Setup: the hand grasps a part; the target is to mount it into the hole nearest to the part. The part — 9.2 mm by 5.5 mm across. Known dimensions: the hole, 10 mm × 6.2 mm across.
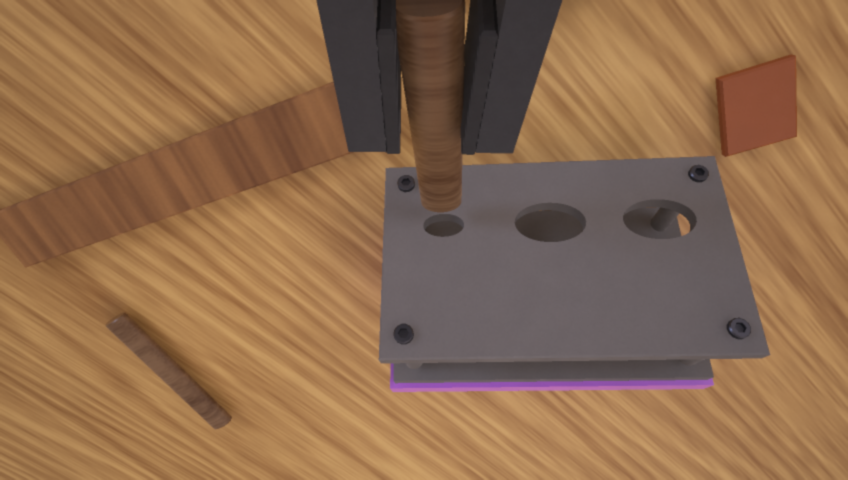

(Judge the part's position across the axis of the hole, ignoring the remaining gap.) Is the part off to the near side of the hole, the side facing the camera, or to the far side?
far
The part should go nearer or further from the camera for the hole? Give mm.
Nearer, 2 mm.
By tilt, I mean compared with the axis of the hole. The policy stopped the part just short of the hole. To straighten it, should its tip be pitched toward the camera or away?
Its tip should be pitched toward the camera.
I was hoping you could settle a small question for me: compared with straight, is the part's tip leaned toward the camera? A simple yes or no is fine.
No
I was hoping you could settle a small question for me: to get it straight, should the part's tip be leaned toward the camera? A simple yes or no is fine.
Yes
